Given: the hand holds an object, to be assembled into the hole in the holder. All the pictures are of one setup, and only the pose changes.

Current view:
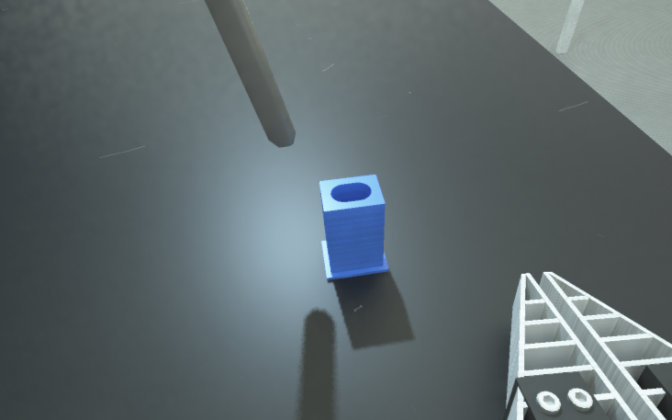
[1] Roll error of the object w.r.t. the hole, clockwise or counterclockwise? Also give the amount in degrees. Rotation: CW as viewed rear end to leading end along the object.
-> 15 deg clockwise

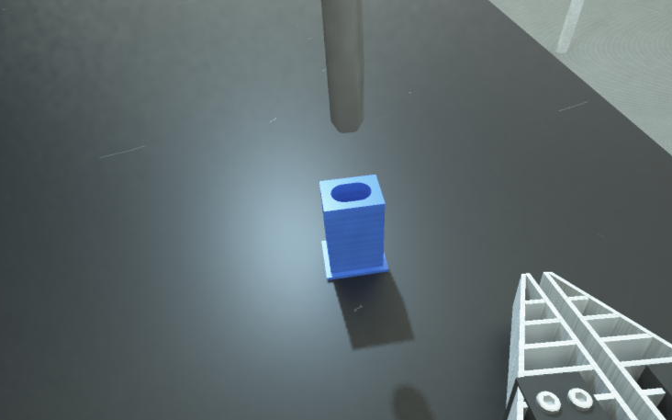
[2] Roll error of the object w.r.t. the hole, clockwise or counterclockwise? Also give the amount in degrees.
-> 2 deg clockwise
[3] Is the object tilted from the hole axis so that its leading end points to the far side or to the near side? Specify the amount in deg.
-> 0 deg

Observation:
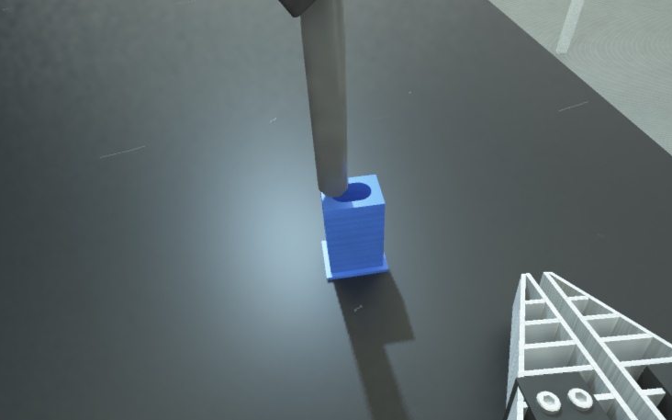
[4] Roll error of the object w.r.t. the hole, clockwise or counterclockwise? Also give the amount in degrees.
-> 5 deg clockwise
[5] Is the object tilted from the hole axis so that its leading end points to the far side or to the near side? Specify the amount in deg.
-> 9 deg to the far side
